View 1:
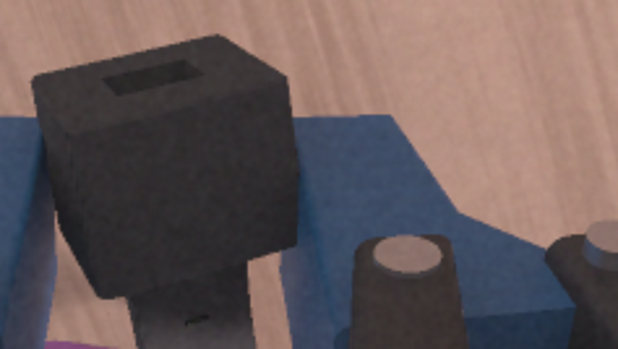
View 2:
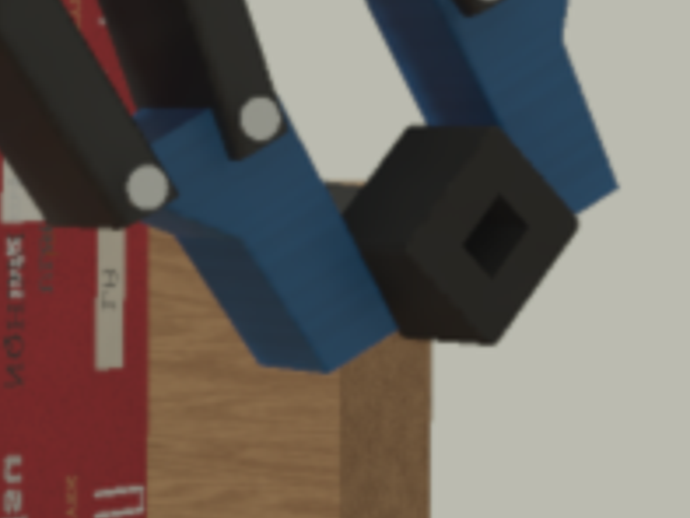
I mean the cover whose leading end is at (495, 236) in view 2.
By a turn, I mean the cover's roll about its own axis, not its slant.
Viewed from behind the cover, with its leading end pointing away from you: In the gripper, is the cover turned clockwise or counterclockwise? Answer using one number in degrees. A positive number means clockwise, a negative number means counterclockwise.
18
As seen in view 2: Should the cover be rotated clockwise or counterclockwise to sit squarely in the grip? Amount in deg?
clockwise, 18 degrees
